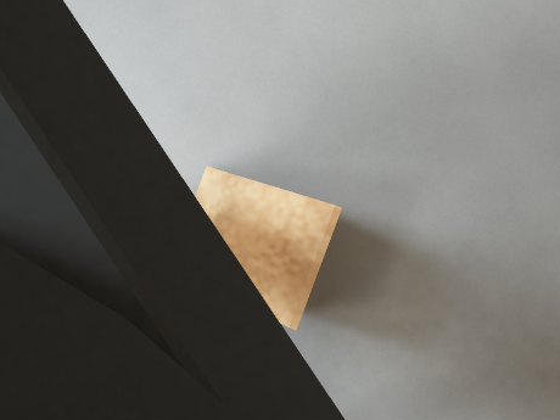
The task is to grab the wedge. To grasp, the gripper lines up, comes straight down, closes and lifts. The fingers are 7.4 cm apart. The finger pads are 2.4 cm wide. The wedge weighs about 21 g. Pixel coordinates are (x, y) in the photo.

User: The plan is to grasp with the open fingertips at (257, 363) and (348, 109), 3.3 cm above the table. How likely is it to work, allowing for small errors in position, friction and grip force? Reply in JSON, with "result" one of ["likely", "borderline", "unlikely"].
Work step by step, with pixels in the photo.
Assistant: Way in: clear.
The fingers overlap it by 0.8 cm from their tips.
Width at the pads: 3.4 cm
Once gripped, the pads press on it head-on.
Weight: about 21 g
Center of mass: (269, 246), 1.2 cm horizontally from the middle of where it's gripped
The pads can hold that.
Answer: {"result": "likely"}
